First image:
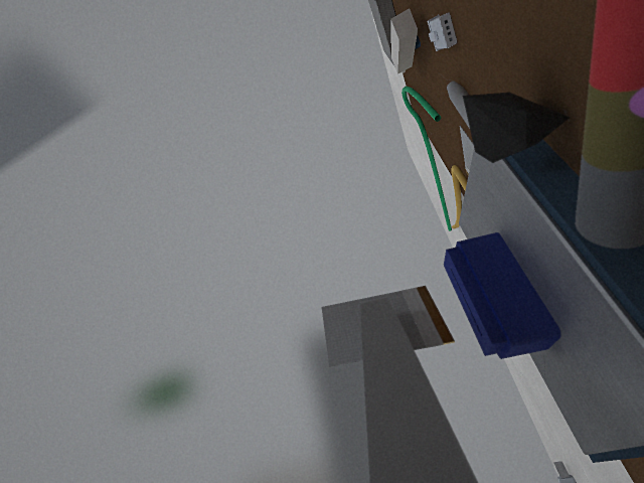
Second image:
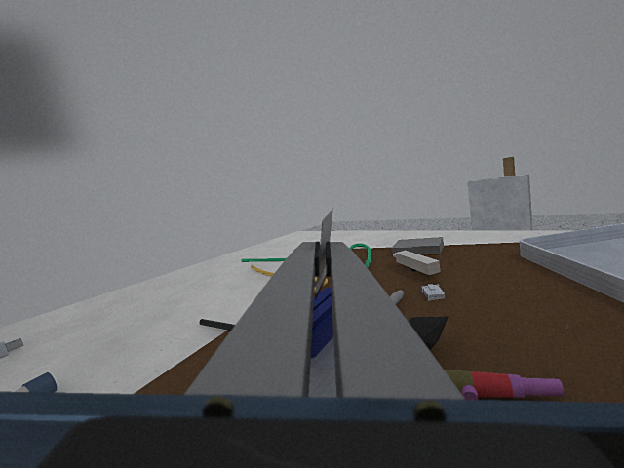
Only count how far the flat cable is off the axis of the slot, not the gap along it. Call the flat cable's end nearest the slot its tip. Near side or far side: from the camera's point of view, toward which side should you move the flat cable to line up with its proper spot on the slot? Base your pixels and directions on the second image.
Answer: Far side
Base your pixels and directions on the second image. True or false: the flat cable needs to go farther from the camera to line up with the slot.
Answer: True
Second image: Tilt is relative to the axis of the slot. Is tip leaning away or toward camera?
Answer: away
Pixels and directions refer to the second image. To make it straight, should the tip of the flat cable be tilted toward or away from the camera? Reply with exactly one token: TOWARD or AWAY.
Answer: TOWARD
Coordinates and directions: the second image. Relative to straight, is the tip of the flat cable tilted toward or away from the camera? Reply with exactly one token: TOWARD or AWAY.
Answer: AWAY
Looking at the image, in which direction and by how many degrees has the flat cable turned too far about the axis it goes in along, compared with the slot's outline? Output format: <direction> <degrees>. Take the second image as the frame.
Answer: counterclockwise 17
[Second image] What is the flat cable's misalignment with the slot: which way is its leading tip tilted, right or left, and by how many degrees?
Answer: Left, 3 degrees
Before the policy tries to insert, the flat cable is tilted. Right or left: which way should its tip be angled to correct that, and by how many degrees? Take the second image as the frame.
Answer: Right, 3 degrees
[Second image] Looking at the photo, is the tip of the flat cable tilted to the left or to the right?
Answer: To the left.
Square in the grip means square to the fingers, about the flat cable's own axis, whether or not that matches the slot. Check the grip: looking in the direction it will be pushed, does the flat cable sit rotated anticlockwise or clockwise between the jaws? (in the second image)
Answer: It sits rotated clockwise between the jaws.
